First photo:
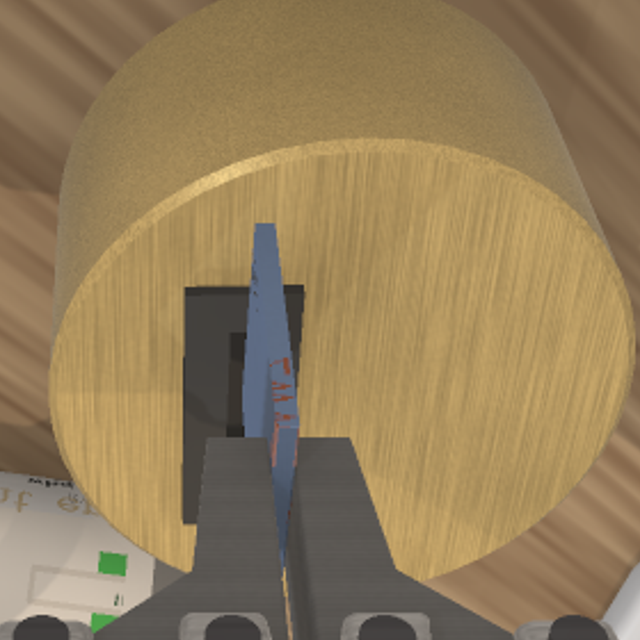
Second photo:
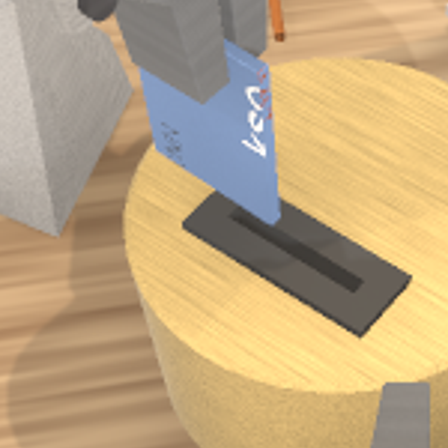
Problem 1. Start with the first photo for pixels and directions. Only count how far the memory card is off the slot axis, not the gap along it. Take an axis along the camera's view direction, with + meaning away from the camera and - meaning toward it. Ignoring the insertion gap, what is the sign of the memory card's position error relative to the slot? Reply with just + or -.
-
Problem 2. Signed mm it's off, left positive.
-3.2 mm
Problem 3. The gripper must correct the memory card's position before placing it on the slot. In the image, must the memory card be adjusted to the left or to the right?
To the left
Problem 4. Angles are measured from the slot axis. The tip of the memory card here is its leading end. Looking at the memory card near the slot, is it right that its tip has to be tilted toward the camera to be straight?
No
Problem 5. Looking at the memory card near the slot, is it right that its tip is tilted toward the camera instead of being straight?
Yes
